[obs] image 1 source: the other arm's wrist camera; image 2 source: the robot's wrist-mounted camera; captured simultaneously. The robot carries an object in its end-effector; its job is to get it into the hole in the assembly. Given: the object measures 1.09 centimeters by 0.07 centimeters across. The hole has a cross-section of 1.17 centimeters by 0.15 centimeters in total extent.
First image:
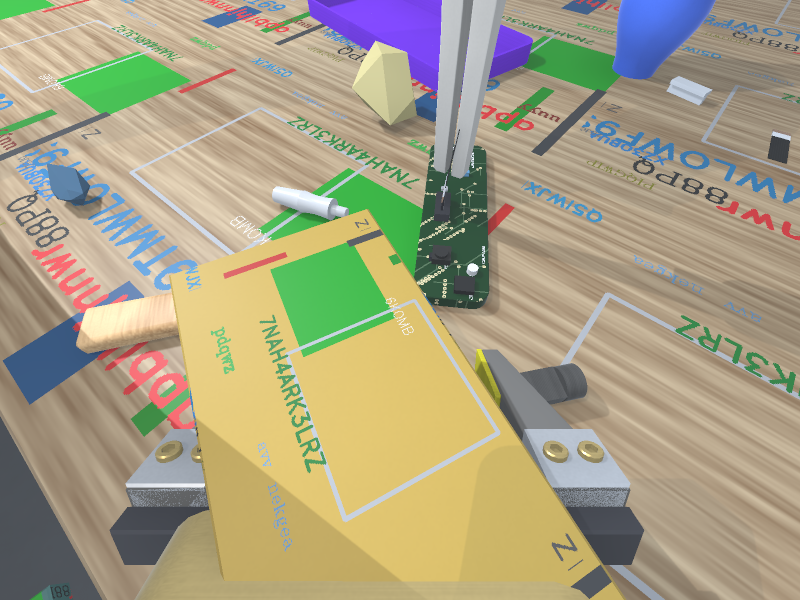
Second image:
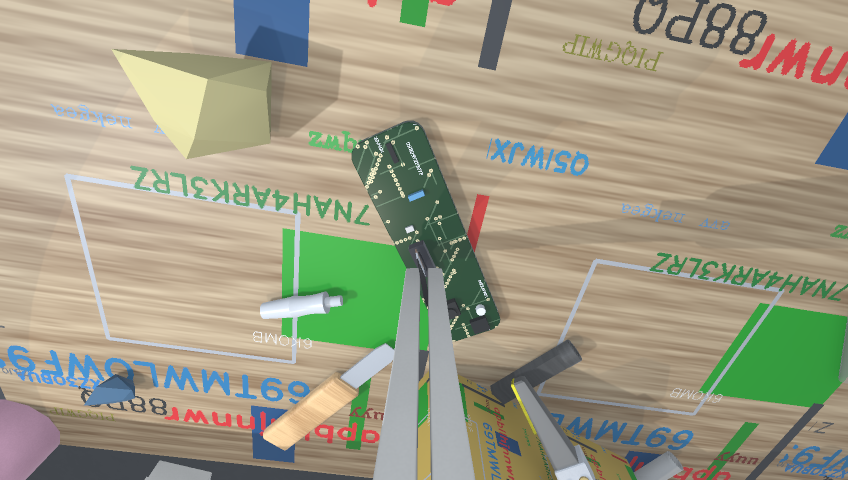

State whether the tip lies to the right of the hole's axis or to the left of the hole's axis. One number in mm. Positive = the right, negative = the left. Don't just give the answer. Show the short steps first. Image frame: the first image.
Tip at (443,195), hole at (442,202)
Gap along the axis ≈ 1.9 mm
Pushed straight in, it lands at (442,198)
Its miss has a component of 0.7 px to the left
Scale that way ≈ 1.82 px/mm
Offset = 0.7 / 1.82 = 0.4 mm
Final answer: -0.4
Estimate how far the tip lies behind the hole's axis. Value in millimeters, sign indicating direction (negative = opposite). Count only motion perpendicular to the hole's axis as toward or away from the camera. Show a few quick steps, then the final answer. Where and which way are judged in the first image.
The first image: tip at (443,195), hole at (442,202)
The second image: tip at (419,258), hole at (422,261)
Let g be the gap along the axis, d the offset away from the first image's camera, and s the offset to the right in the first image
s ≈ -0.4 mm
In the first image it looks 3.8 mm out along the axis: 0.76 g + 0.65 d = 3.8
In the second image it looks -1.9 mm out along the axis: 0.48 g - 0.81 d - 0.32 s = -1.9
Solving: g = 1.9 mm, d = 3.6 mm
Final answer: 3.6
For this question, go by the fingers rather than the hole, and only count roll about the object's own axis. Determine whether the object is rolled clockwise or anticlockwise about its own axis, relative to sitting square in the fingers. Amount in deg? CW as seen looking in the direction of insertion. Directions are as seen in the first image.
19 degrees anticlockwise
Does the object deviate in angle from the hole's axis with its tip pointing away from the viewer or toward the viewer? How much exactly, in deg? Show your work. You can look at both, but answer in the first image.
Tip at (443,195)
20 mm back along its center line: (450,165)
If it were straight, that would be at (447,163)
The difference has a component of 0.9 px toward the viewer
At about 1.22 px/mm, that's 0.9 / 1.22 = 0.7 mm
Its rear end leans asin(0.7 / 20) = 2° that way, so its tip points away from the viewer
Final answer: 2 degrees away
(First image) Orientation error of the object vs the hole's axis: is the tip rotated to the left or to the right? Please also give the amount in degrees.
5 degrees left
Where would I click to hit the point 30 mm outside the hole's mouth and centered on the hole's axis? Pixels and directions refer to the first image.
(449,153)
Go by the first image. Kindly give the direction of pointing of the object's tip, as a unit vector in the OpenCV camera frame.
[-0.08, 0.52, 0.85]
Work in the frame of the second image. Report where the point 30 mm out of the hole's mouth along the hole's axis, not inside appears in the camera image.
(422,295)
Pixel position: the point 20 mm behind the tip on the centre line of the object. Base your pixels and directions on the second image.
(423,278)
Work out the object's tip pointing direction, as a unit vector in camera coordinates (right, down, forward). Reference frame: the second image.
[-0.10, -0.43, 0.90]
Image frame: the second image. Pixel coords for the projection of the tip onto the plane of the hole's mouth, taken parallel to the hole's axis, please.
(419,256)
